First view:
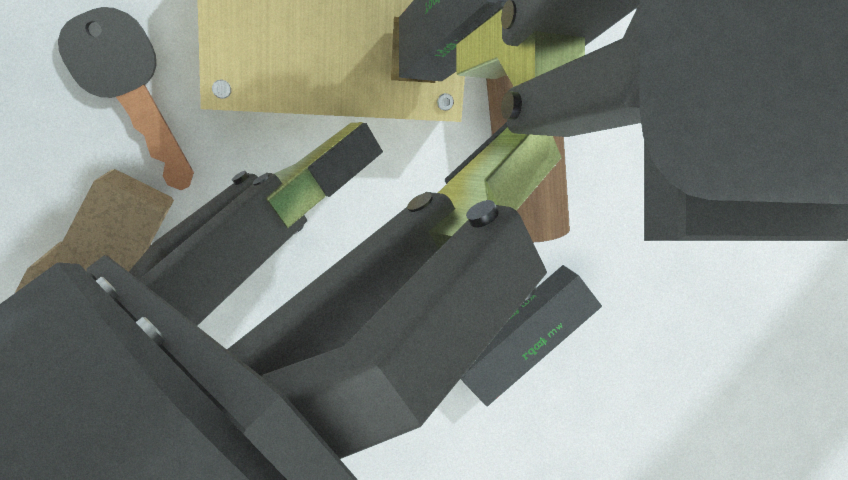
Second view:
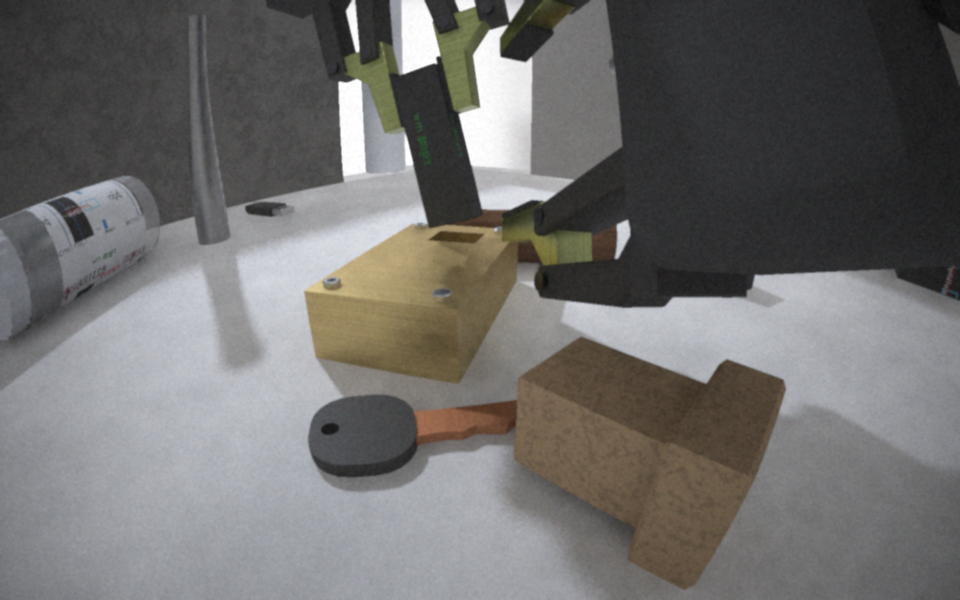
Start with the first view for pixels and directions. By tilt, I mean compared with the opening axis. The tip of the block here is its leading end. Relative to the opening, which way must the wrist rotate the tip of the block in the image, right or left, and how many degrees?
Right, 7 degrees

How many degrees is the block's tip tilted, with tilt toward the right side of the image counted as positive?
-7°

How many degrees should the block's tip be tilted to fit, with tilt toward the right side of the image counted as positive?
7°

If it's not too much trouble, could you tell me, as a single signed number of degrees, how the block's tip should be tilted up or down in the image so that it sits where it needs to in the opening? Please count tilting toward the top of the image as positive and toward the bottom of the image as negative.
+15°
